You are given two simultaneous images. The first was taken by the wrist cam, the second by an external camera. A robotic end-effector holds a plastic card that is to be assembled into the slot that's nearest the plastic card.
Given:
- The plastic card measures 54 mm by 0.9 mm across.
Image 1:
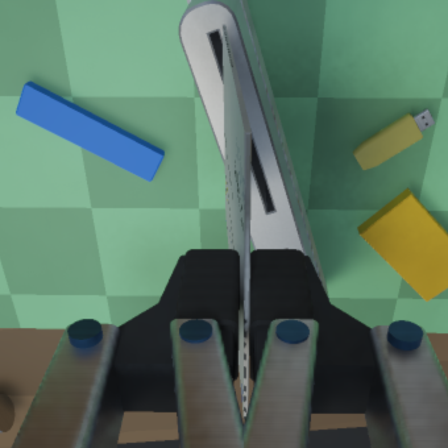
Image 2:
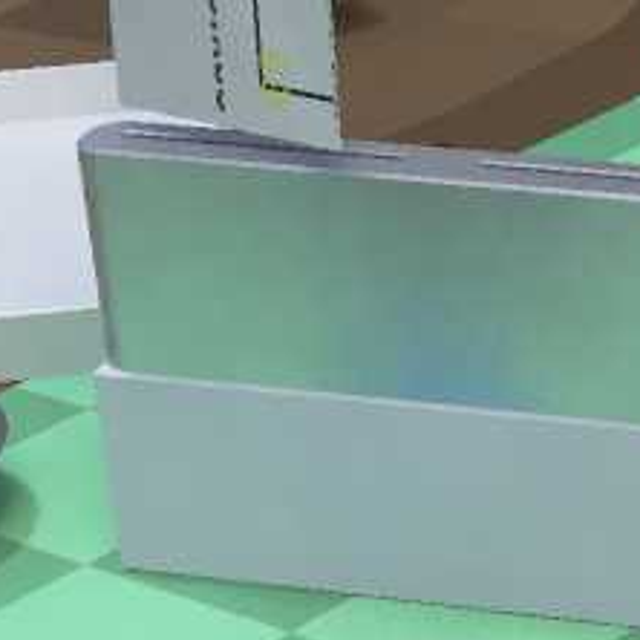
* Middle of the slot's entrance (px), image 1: (245, 131)
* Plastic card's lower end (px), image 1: (225, 129)
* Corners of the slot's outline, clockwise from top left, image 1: (208, 34), (218, 31), (275, 211), (267, 213)
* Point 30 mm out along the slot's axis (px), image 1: (244, 171)
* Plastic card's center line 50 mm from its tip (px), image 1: (234, 204)
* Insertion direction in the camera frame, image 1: [0.02, -0.60, 0.80]
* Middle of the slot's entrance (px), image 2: (261, 144)
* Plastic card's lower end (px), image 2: (228, 127)
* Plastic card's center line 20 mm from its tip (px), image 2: (219, 18)
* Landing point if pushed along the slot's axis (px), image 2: (231, 151)
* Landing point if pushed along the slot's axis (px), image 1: (226, 123)
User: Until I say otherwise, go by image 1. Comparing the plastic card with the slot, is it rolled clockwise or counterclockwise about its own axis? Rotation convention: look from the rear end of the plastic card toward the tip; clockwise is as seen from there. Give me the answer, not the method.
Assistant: Clockwise
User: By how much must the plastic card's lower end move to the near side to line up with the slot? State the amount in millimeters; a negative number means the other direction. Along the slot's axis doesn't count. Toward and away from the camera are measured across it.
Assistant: -2
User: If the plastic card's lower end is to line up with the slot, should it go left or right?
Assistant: Right
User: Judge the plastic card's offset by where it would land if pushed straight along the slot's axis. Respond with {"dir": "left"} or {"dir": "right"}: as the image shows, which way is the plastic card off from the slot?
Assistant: {"dir": "left"}
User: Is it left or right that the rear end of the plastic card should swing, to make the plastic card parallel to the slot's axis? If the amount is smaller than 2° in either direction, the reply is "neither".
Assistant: Left
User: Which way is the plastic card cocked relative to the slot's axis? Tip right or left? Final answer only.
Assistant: Left
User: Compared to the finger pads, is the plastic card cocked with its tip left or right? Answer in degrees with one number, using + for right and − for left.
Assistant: -4
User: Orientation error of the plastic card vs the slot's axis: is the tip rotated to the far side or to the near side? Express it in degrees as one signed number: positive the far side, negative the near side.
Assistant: 1
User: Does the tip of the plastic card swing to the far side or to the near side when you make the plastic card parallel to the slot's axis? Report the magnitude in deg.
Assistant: Near side, 1°
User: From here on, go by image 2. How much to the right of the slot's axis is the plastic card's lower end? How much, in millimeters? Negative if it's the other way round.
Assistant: -6
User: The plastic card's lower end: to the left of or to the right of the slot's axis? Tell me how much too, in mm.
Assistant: Left, 6 mm
